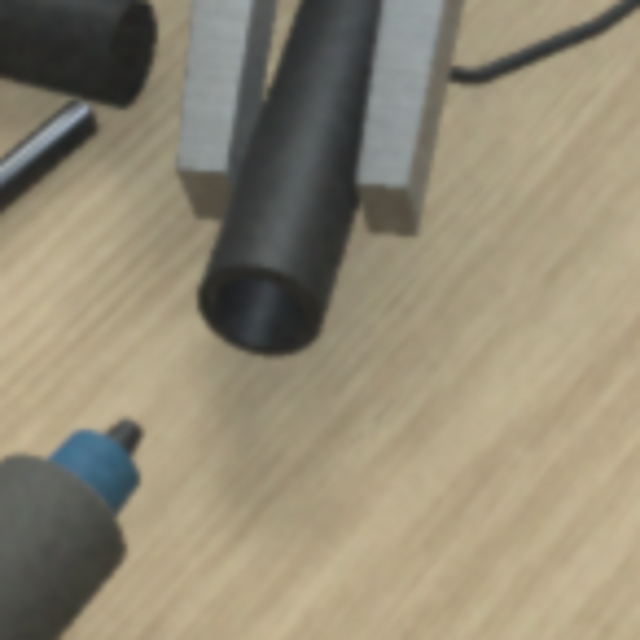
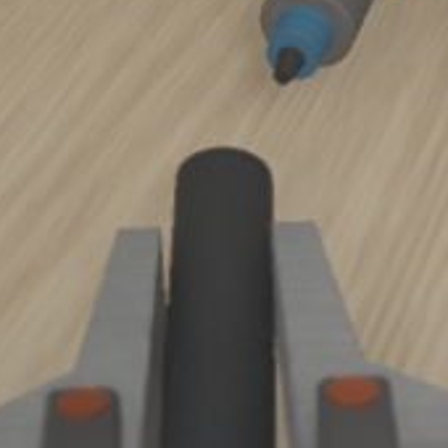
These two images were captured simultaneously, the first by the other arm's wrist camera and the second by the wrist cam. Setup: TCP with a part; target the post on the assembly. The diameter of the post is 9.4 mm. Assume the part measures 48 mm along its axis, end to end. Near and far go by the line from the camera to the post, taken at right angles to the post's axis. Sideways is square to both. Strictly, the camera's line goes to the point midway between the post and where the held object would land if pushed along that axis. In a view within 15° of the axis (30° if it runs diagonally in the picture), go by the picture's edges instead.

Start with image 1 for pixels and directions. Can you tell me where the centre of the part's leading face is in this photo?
(258, 313)
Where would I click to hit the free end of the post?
(132, 428)
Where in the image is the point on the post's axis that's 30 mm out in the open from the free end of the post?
(289, 243)
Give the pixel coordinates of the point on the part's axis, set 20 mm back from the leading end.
(300, 185)
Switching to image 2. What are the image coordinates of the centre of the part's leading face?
(224, 180)
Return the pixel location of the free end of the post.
(281, 78)
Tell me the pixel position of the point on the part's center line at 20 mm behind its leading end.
(221, 292)
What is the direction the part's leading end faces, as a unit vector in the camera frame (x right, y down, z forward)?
[0.01, -0.76, 0.65]
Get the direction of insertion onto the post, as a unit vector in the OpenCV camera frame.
[0.34, -0.72, 0.61]
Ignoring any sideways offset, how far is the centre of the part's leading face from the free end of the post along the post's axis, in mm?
21.2 mm
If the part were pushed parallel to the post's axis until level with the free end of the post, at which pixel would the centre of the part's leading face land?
(271, 85)
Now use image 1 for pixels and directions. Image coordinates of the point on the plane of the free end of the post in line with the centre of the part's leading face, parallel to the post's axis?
(147, 446)
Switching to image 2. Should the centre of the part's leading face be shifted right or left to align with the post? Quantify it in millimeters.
right, 0.8 mm
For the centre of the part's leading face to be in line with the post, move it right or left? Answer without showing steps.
right
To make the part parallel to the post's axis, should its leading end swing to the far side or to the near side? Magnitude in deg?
near side, 6°
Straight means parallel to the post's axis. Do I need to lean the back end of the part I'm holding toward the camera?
No.
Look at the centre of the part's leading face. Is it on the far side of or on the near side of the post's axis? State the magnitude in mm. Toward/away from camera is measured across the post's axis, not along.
far side, 2.3 mm
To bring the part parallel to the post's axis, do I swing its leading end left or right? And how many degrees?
right, 18°
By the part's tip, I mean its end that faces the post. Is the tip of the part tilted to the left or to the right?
The tip is tilted to the left.
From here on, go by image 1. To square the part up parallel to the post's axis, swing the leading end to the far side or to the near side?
far side
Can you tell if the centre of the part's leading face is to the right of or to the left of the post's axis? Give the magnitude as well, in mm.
right, 2.3 mm
